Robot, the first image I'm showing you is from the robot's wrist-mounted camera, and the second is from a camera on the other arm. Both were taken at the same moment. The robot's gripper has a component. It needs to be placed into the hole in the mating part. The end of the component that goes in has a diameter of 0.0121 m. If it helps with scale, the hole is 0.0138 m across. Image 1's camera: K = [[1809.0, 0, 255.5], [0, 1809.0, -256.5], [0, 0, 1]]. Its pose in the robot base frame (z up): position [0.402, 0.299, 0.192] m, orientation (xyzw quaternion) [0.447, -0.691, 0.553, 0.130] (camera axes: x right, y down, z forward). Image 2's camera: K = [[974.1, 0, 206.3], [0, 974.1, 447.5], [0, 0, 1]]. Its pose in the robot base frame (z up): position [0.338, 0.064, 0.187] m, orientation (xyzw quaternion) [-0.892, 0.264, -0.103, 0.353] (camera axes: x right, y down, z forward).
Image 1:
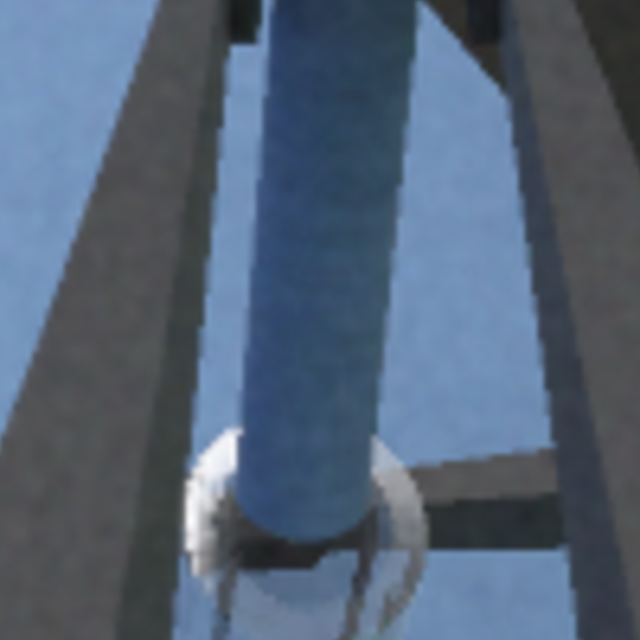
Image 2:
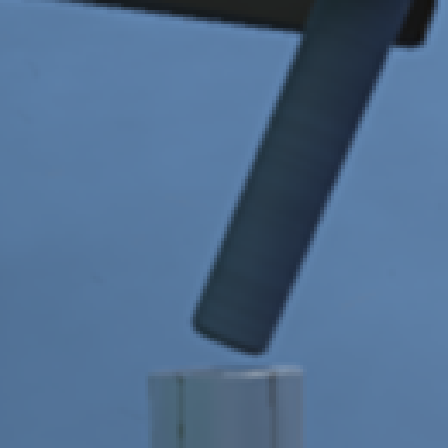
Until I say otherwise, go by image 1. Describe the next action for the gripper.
Swing the component's tail end 5° to the right and 23° toward the viewer, pivoting on its leading end. Shift the component 0.6 mm to the right. Then slide it straight in.
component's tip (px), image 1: (301, 501)
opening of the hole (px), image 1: (304, 522)
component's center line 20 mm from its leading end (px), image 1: (318, 308)
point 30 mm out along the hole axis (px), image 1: (339, 343)
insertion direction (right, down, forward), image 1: [-0.08, 0.76, 0.65]
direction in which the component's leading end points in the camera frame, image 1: [-0.07, 0.95, 0.29]
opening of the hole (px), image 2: (225, 370)
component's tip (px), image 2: (226, 343)
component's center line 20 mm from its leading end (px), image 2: (278, 212)
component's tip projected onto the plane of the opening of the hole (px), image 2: (226, 369)
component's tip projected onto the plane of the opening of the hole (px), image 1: (297, 522)
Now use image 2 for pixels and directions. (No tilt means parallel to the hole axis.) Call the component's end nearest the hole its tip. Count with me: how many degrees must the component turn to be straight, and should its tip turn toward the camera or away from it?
5 degrees, toward the camera.
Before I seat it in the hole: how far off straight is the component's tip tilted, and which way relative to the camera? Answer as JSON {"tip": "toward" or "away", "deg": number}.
{"tip": "away", "deg": 5}
